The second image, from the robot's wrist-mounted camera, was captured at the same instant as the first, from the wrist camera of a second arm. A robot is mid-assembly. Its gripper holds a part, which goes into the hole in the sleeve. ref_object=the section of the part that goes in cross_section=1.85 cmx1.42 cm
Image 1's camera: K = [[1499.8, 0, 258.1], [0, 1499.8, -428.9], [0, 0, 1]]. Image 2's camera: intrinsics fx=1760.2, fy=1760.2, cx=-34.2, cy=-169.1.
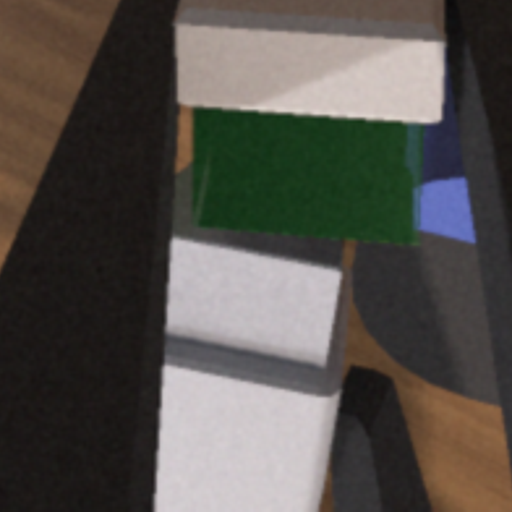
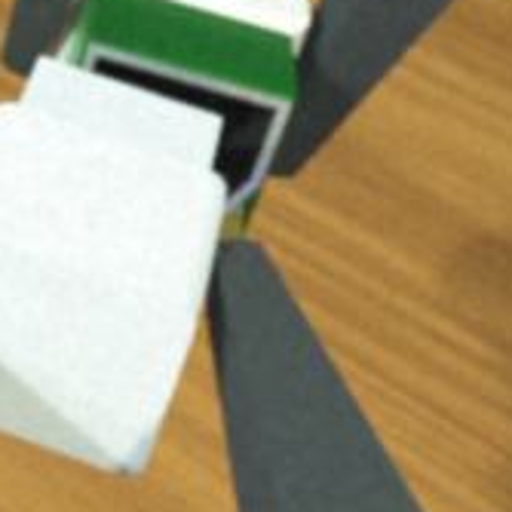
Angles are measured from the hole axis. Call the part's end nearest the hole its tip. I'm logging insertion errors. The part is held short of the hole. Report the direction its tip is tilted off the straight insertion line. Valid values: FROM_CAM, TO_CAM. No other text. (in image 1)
TO_CAM
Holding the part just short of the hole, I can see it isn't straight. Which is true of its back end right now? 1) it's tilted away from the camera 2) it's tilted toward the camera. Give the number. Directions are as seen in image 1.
1
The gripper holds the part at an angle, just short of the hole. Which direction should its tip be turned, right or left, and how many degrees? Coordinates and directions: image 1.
Left, 7 degrees
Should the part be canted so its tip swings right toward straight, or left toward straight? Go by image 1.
Left
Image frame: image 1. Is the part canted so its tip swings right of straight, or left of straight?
Right
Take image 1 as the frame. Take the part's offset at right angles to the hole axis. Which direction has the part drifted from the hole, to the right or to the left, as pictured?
It has drifted to the left.
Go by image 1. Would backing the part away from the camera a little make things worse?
Yes
